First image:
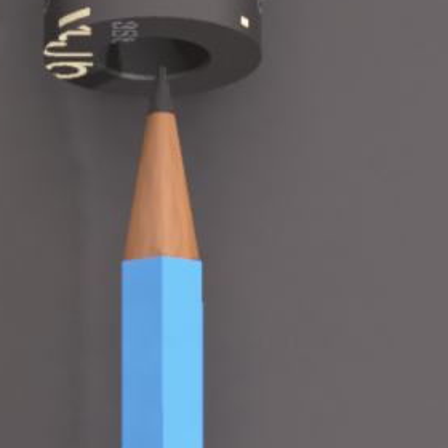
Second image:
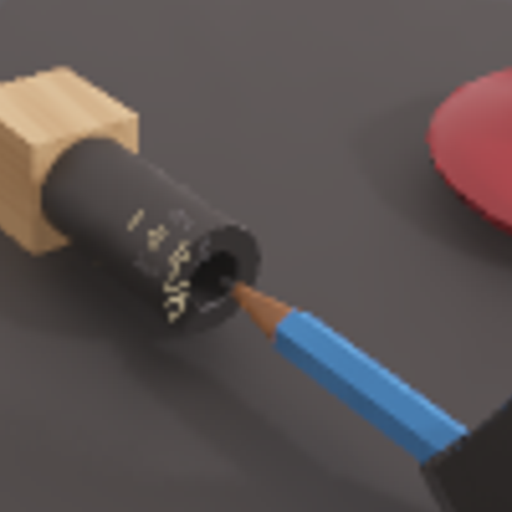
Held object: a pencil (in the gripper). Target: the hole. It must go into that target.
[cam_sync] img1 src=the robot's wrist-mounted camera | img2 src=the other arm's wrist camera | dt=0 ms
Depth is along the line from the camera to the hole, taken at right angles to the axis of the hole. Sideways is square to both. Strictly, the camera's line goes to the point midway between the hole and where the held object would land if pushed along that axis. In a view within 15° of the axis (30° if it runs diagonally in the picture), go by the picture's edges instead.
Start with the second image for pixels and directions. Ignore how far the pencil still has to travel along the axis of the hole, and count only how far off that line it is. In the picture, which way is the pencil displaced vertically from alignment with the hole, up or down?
Up
